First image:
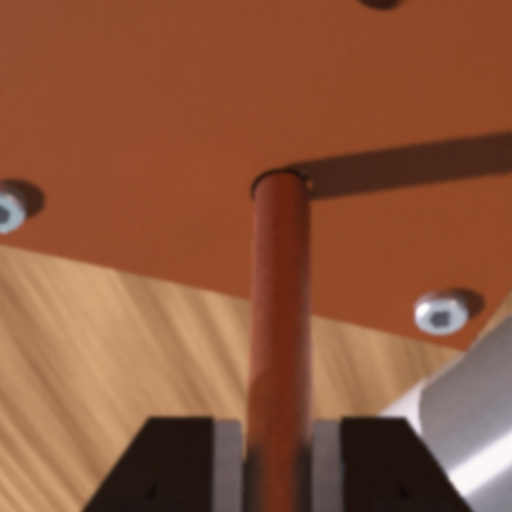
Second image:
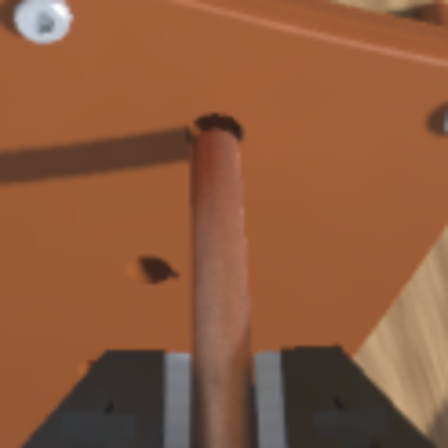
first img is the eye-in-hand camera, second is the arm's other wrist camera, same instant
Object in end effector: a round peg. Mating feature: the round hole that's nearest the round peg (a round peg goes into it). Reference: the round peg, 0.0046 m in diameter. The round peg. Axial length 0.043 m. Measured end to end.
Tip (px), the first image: x=283, y=194
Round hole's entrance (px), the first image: x=282, y=191
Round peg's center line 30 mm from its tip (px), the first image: x=278, y=498
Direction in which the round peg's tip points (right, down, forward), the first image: [0.01, -0.81, 0.58]
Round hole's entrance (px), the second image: x=214, y=134
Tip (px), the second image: x=214, y=147
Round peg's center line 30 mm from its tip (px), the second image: x=223, y=411
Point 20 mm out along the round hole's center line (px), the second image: x=216, y=293
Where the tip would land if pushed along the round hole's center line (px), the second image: x=214, y=139
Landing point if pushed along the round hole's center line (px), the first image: x=282, y=185

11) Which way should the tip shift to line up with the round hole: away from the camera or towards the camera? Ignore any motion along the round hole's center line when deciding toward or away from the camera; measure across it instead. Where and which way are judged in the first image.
Away

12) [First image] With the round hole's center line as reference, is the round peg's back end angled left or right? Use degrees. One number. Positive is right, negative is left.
-1
